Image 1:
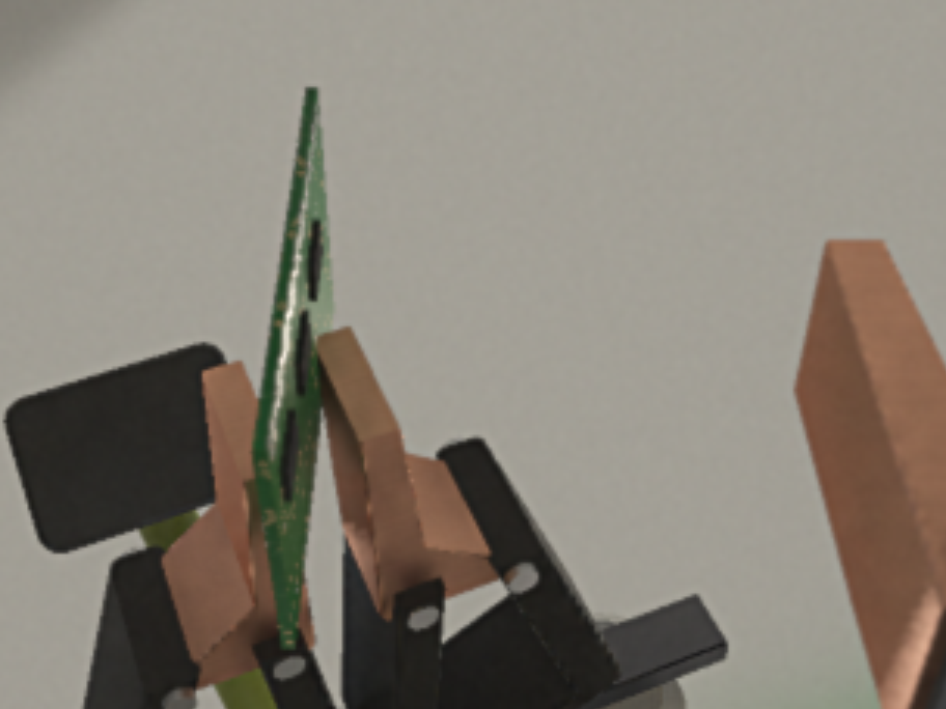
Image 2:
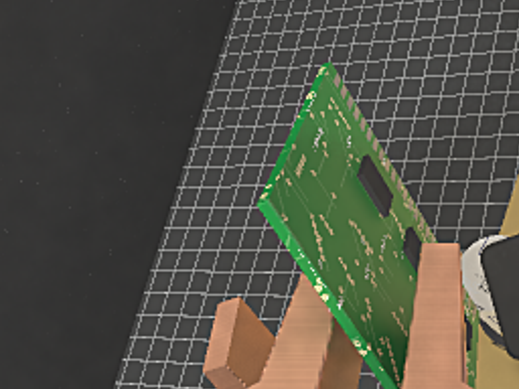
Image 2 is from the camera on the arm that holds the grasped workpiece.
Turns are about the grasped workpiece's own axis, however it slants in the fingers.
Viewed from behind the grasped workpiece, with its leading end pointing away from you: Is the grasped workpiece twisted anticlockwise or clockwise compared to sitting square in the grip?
Anticlockwise
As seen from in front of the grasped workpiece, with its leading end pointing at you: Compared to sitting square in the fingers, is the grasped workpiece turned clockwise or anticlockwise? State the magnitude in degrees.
Clockwise, 24°
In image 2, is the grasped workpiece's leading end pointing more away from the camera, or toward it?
Away
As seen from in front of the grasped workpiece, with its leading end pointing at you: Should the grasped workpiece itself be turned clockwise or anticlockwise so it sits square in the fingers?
Anticlockwise
